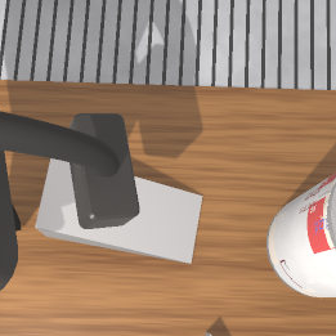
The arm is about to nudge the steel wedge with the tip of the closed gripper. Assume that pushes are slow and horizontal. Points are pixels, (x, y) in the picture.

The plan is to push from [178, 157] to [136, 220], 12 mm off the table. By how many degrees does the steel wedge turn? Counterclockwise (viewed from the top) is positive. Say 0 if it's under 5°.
-32
